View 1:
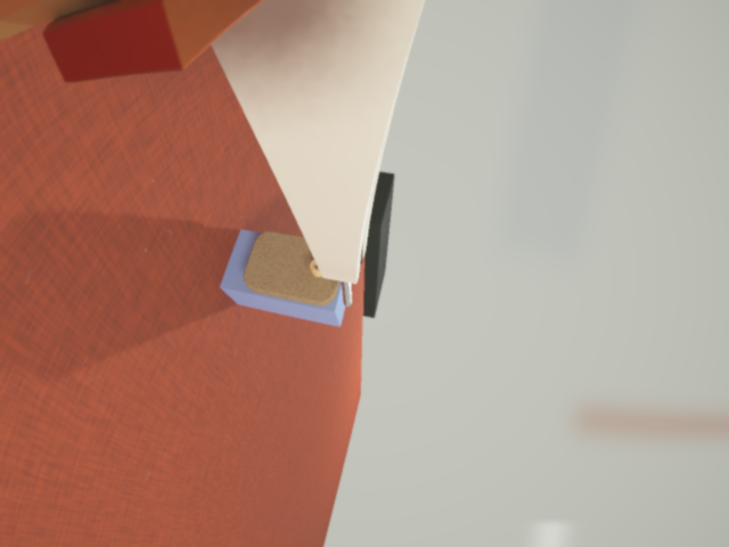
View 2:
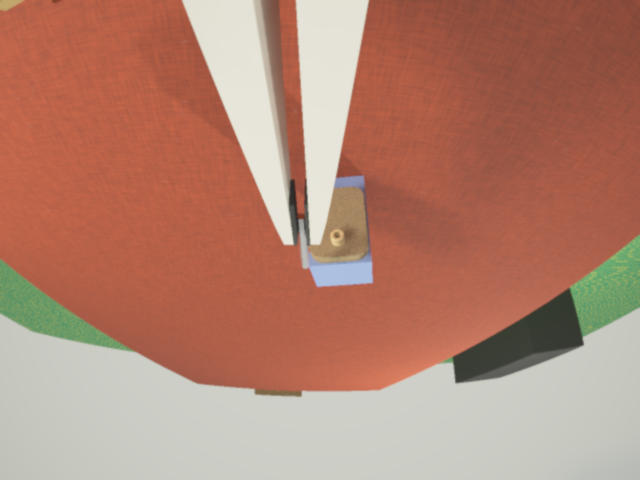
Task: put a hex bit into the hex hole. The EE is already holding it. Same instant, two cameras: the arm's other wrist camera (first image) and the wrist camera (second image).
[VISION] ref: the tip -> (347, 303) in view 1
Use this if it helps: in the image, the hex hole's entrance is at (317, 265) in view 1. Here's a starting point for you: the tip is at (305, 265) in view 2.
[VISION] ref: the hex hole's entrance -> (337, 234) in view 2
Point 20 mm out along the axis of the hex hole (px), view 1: (310, 245)
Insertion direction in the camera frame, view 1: [0.03, 0.38, 0.92]
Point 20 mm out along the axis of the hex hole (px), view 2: (332, 212)
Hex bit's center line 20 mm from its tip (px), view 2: (303, 245)
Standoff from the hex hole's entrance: 0.003 m
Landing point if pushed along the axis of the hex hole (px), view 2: (306, 268)
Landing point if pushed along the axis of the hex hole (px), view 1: (348, 305)
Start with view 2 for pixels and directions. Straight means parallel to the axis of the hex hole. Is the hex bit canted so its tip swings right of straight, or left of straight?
Left
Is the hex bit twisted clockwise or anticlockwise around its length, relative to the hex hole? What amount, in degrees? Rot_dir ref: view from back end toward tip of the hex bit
Hard to tell from this view: probably between 14° clockwise and 19° anticlockwise. A closer look or another angle would help.
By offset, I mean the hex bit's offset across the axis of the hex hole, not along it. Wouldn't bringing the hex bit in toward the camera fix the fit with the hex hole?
No
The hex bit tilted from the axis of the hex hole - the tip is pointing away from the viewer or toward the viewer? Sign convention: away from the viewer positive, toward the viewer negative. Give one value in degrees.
+2
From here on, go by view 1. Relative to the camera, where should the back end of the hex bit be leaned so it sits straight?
Toward the camera
